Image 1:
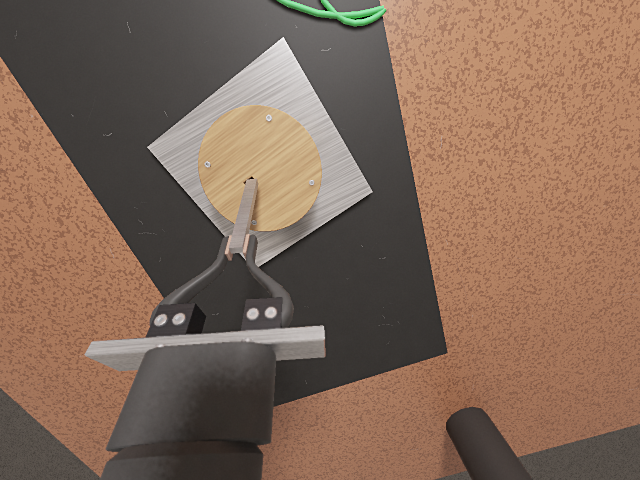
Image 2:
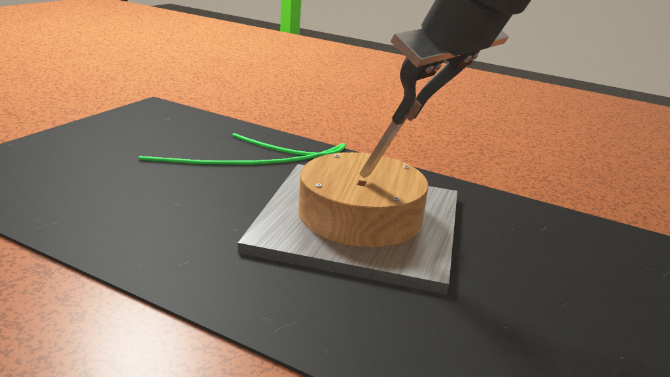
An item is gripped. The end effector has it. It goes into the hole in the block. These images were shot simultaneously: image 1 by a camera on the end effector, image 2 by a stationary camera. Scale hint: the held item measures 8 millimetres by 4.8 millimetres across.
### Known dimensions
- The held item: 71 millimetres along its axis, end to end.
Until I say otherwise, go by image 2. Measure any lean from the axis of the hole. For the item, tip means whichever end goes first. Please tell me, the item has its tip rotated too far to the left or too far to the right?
Too far to the left.
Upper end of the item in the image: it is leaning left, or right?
right
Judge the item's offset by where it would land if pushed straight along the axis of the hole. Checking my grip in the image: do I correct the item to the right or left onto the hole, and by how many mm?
Left, 1.3 mm
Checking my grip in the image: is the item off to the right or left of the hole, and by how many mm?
Right, 1.3 mm
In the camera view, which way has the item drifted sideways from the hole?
To the right
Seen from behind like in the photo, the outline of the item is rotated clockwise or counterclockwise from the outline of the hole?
clockwise
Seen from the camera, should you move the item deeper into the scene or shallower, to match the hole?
Shallower
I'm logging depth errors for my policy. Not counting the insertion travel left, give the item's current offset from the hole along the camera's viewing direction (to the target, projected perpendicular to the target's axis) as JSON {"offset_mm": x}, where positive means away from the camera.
{"offset_mm": 3.5}
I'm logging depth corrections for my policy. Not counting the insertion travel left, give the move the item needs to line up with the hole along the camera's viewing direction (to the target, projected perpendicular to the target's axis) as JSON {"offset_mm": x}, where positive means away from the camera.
{"offset_mm": -3.5}
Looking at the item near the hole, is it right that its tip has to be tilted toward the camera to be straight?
Yes
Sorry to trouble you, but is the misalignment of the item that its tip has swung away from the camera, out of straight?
Yes
